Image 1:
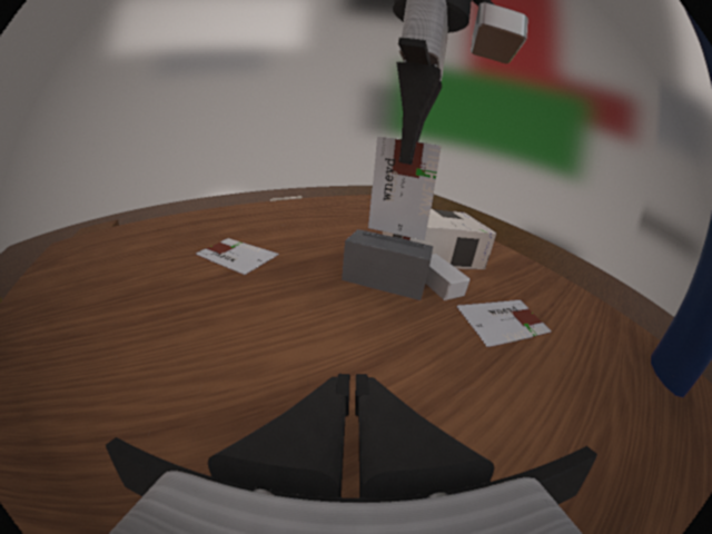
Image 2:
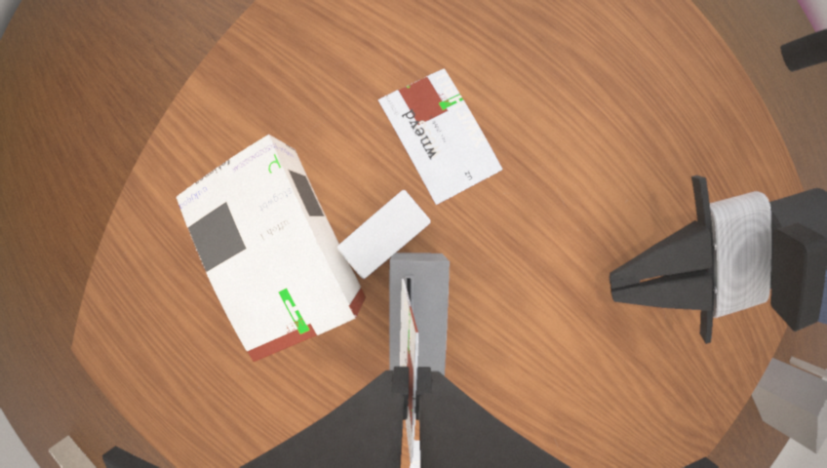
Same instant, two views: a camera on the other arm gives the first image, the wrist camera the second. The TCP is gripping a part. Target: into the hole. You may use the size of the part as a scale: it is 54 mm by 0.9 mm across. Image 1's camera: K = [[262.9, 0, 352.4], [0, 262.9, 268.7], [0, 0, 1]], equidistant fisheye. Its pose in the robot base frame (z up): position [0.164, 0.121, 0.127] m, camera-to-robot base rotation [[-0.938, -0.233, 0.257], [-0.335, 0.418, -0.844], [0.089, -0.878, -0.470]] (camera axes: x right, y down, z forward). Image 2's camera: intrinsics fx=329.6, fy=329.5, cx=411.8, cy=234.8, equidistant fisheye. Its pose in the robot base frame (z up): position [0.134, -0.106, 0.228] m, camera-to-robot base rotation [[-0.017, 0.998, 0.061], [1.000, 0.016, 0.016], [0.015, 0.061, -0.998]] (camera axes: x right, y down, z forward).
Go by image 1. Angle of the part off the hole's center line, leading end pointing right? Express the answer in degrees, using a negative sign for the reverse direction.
0.6
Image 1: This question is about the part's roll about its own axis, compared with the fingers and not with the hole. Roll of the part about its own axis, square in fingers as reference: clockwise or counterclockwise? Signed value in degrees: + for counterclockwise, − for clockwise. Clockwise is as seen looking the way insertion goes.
-0.8
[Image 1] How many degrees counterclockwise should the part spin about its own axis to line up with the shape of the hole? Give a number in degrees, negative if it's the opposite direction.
0.8
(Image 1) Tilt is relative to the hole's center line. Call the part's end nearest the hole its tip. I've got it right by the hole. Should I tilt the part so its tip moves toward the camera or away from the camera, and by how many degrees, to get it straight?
Tip toward the camera, 3.7°
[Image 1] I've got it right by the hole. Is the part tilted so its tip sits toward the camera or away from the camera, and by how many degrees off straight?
Tip away from the camera, 3.7°
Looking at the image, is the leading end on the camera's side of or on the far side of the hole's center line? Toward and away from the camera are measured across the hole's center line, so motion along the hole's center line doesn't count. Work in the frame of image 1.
far side
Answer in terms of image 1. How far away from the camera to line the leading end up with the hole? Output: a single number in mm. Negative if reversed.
-4
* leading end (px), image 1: (396, 233)
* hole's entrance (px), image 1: (393, 237)
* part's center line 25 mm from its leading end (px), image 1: (399, 208)
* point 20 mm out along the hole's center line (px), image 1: (397, 217)
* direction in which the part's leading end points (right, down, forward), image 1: [-0.07, 0.85, 0.52]
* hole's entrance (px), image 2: (408, 324)
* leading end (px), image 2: (401, 324)
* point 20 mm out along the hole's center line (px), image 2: (408, 336)
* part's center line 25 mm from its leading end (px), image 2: (403, 340)
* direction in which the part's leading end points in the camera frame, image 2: [-0.08, -0.06, 0.99]
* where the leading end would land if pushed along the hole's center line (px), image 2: (401, 323)
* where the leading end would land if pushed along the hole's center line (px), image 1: (395, 236)
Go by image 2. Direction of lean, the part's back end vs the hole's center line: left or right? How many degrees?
3.7° right
